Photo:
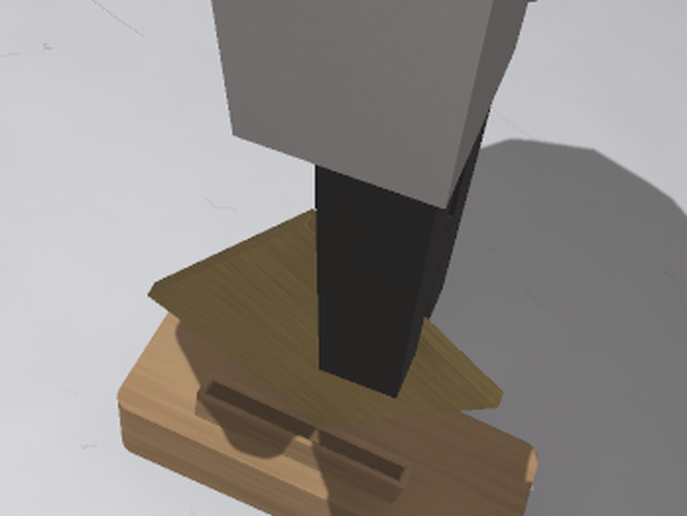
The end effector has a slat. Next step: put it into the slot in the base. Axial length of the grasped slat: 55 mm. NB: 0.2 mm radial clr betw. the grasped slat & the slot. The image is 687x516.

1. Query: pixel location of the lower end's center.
(242, 358)
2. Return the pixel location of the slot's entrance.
(306, 429)
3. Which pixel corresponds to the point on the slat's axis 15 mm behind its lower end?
(280, 349)
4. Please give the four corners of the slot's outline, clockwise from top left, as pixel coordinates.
(213, 379), (404, 466), (399, 479), (206, 391)
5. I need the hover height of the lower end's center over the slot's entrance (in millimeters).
13.2
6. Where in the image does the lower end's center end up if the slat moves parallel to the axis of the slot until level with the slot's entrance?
(237, 386)
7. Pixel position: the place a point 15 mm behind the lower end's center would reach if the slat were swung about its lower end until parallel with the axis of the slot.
(250, 320)
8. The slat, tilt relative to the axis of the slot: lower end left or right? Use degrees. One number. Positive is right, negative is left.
-30
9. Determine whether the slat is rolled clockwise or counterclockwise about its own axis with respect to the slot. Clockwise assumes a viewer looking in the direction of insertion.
Counterclockwise
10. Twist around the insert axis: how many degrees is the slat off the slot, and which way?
2°, counterclockwise
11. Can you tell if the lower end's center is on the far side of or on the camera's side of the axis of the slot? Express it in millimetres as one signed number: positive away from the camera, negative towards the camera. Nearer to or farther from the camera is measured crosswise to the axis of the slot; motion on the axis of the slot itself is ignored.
5.6
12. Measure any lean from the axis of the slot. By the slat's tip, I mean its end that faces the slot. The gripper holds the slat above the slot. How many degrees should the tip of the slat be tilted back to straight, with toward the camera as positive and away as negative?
+13°
